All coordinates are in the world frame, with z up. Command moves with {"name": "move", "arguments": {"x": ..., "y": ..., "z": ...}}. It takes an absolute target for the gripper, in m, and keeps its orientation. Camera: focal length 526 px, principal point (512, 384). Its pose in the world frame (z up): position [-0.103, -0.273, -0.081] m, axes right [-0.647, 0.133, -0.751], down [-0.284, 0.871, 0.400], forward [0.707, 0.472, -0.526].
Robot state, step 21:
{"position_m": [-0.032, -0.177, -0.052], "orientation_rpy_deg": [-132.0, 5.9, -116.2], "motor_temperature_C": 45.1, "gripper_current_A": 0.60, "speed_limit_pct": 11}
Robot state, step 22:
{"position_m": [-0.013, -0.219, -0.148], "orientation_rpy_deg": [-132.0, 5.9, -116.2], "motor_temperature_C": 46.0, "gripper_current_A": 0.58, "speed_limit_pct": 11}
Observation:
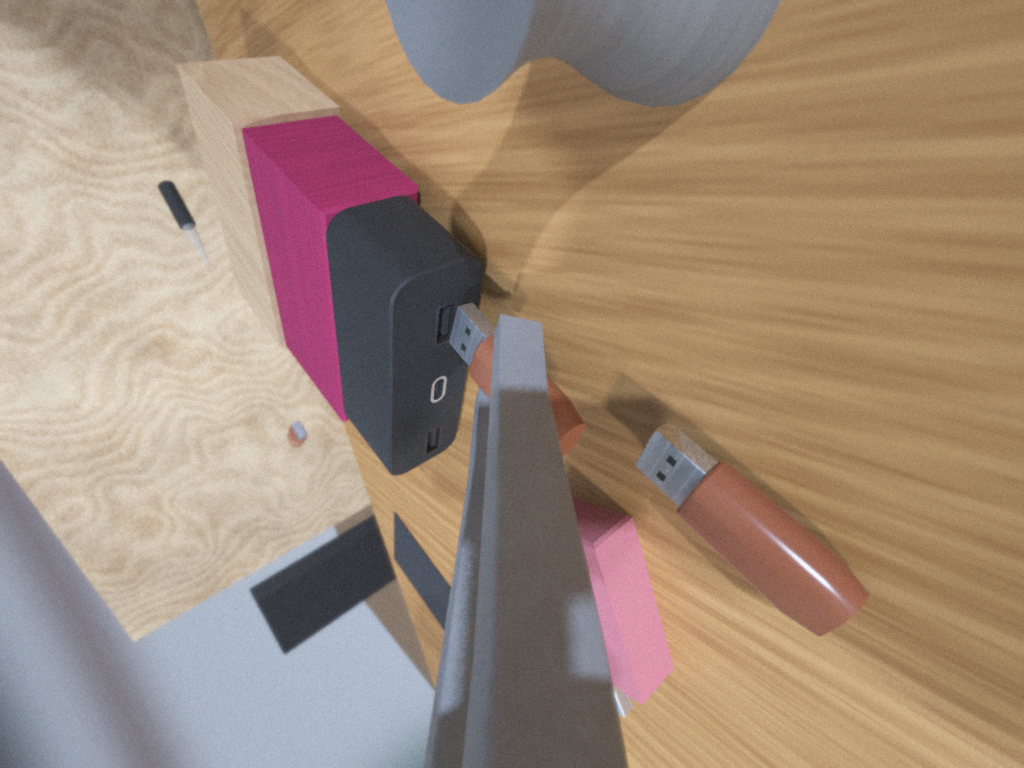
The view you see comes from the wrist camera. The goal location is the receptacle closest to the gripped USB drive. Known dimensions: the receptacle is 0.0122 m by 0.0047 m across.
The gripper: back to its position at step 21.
{"name": "move", "arguments": {"x": -0.032, "y": -0.177, "z": -0.052}}
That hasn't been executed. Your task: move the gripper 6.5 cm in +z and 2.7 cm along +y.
{"name": "move", "arguments": {"x": -0.013, "y": -0.192, "z": -0.083}}
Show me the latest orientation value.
[-132.0, 5.9, -116.2]
